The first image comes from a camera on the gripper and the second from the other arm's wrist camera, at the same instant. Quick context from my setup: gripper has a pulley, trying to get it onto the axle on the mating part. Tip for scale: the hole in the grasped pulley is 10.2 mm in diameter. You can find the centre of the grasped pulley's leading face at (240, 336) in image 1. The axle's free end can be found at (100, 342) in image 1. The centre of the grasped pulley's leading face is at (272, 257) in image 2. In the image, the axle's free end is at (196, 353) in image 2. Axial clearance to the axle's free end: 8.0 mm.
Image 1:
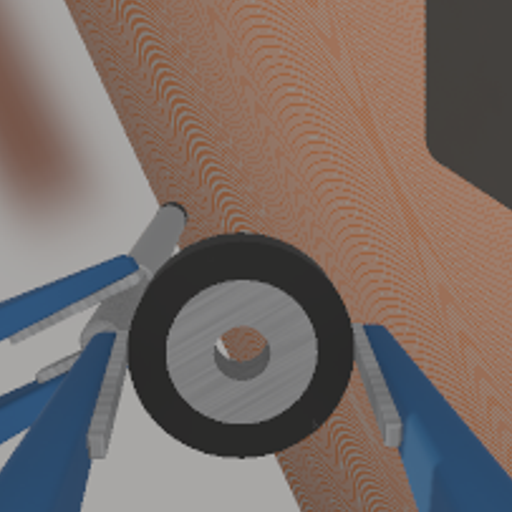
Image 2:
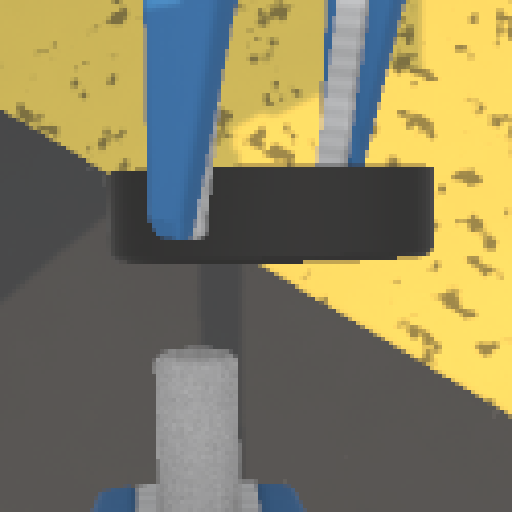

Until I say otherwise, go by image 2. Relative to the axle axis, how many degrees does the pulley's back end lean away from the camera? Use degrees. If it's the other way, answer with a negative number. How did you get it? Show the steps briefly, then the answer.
If it were straight, the pulley would be seen about 86° from end-on
It's seen about 88° from end-on
Its back end leans 88 - 86 = 2° further from the camera, so its leading end points nearer to the camera
Answer: +2

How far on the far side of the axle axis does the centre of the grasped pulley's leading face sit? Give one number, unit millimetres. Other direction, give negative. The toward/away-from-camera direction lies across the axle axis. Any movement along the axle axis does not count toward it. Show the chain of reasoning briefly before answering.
Image 2: leading end at (272, 257), axle at (196, 353)
Image 1: leading end at (240, 336), axle at (100, 342)
Let g be the gap along the axis, d the offset away from image 2's camera, and s the offset to the right in image 2
s ≈ 8.8 mm
In image 2 it looks 12.0 mm out along the axis: 0.99 g + 0.15 d - 0.01 s = 12.0
In image 1 it looks -13.5 mm out along the axis: 0.37 g - 0.77 d + 0.52 s = -13.5
Solving: g = 8.1 mm, d = 27.4 mm
Answer: +27.4

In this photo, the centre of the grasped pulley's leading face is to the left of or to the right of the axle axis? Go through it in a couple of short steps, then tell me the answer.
Leading end at (272, 257), axle at (196, 353)
Gap along the axis ≈ 8.0 mm
Pushed straight on, it lands at (272, 319)
Its miss has a component of 76.2 px to the right
Scale that way ≈ 8.64 px/mm
Offset = 76.2 / 8.64 = 8.8 mm
Answer: right
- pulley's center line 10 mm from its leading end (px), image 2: (270, 176)
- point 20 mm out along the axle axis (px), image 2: (192, 160)
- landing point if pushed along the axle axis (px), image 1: (241, 323)
